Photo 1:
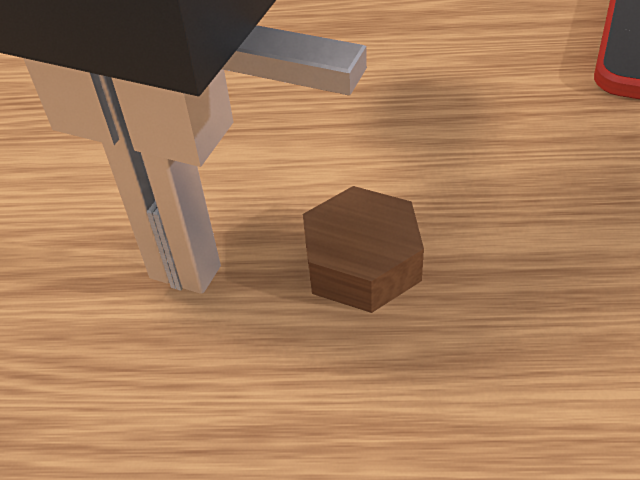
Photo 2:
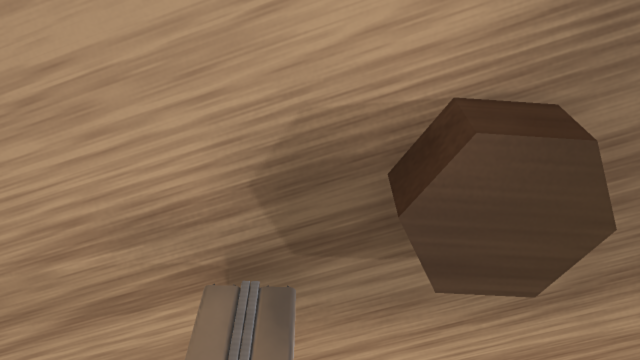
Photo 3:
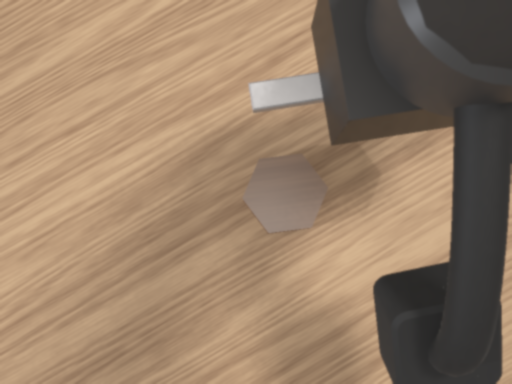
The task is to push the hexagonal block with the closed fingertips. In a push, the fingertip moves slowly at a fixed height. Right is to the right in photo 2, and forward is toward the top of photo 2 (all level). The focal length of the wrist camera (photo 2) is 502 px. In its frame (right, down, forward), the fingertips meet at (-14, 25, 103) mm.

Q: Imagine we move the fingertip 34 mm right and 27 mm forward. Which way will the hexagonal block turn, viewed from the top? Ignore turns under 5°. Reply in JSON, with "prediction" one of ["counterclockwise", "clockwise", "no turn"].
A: {"prediction": "clockwise"}

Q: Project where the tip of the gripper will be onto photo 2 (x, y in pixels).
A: (430, 190)

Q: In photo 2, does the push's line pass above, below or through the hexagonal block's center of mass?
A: Above it

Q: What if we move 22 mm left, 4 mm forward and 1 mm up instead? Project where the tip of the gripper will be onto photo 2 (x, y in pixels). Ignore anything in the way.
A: (138, 291)

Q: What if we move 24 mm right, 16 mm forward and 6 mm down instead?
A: (371, 219)
